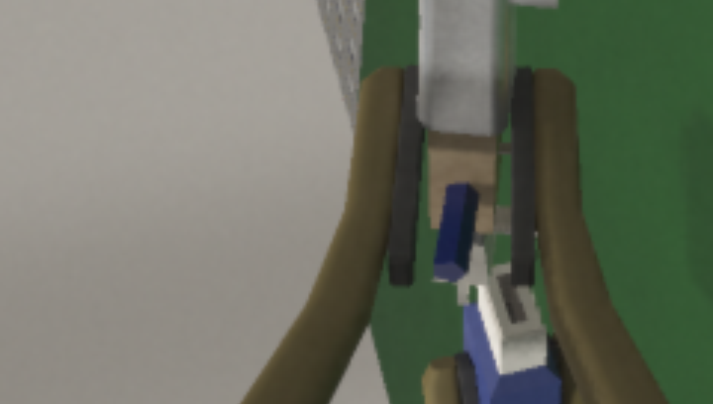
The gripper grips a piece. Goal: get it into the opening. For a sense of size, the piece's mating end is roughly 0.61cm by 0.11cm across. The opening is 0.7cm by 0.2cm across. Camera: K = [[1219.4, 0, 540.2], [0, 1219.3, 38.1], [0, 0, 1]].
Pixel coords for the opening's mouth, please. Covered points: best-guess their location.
x=511, y=297
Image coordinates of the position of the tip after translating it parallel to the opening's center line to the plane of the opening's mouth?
x=465, y=290
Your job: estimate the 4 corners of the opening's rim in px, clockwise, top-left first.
x=495, y=275, x=511, y=272, x=528, y=320, x=511, y=324
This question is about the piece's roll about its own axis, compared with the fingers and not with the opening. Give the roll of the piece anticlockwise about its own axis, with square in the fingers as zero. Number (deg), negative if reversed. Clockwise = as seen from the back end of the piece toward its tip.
-5.4
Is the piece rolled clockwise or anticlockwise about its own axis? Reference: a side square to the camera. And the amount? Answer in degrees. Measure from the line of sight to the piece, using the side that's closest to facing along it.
Clockwise, 6.6°
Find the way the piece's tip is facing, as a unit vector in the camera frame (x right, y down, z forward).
[-0.05, 0.72, 0.70]
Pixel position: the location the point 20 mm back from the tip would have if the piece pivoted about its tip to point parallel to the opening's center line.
x=463, y=164
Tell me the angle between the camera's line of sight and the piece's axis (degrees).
34.4°
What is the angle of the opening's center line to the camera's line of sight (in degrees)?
36.1°
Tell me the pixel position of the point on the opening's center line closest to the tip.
x=511, y=290
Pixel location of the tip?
x=465, y=282
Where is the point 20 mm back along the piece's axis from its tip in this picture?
x=466, y=170
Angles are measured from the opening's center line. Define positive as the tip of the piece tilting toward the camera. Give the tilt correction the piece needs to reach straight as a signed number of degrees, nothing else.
2.3
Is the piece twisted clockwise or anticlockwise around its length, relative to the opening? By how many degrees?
Clockwise, 20.9°
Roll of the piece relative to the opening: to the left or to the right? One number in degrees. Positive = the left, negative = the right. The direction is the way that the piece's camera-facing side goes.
20.9
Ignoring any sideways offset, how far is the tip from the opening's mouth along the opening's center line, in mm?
1.4 mm
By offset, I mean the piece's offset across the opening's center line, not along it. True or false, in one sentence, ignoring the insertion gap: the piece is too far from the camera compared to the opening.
True, it is too far from the camera.
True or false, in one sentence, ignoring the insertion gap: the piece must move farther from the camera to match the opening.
False, it must not move farther from the camera.
